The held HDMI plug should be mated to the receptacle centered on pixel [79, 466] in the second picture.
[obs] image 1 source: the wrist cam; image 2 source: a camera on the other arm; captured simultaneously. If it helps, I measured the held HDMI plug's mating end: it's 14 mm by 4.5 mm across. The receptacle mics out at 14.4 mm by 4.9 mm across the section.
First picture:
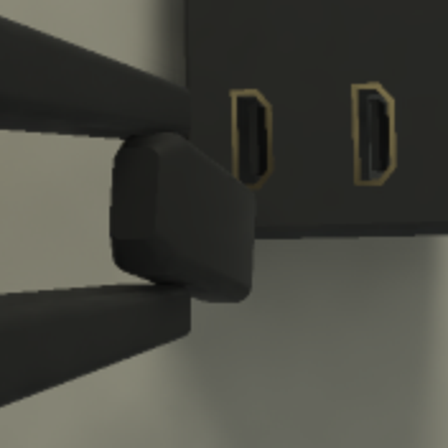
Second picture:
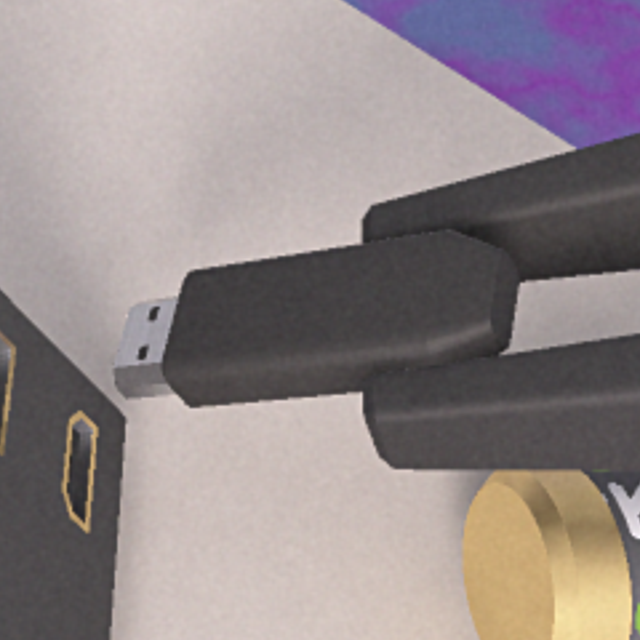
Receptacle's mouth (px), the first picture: (252, 139)
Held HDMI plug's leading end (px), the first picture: (240, 253)
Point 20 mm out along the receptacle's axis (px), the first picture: (216, 131)
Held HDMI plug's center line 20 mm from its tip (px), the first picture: (203, 232)
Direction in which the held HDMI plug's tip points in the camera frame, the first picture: [0.27, 0.18, 0.95]
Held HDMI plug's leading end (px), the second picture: (128, 346)
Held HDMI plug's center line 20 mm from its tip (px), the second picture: (267, 329)
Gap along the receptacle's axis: 5.4 mm
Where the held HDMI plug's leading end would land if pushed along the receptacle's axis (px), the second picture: (93, 356)
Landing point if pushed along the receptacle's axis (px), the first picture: (249, 251)
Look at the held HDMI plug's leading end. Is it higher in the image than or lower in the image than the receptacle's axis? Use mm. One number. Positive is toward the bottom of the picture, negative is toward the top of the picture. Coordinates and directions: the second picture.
-13.6
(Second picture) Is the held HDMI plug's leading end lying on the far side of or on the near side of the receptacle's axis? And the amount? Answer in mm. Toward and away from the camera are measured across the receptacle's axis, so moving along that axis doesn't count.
Far side, 12.1 mm
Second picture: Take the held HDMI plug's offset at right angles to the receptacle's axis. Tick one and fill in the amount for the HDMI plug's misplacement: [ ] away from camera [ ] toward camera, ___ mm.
Away from camera, 12.1 mm
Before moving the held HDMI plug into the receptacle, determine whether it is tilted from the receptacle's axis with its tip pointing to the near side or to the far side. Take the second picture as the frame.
Far side
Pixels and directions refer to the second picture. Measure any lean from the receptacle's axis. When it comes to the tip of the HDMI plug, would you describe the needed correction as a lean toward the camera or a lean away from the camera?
Toward
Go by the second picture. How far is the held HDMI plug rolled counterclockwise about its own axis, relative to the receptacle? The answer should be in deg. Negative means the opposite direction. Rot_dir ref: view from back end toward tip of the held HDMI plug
-2
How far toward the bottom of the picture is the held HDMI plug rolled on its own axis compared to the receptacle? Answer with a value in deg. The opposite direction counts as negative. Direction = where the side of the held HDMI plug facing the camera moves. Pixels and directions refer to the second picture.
-2
